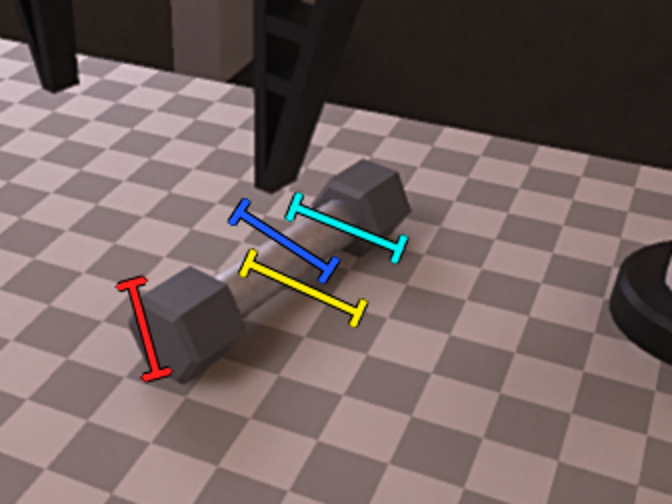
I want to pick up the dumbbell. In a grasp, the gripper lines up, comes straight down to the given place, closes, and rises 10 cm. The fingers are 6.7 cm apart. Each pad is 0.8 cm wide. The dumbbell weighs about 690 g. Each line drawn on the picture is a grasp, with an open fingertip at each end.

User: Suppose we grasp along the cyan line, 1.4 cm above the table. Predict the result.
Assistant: It swings in the fingers, since they grip too far from its center of mass.
